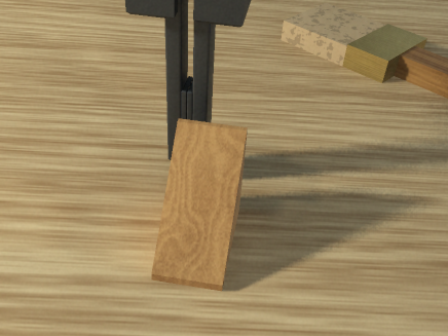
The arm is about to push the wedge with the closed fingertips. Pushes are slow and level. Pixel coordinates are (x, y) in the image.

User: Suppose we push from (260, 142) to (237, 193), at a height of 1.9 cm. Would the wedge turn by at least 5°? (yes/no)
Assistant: yes
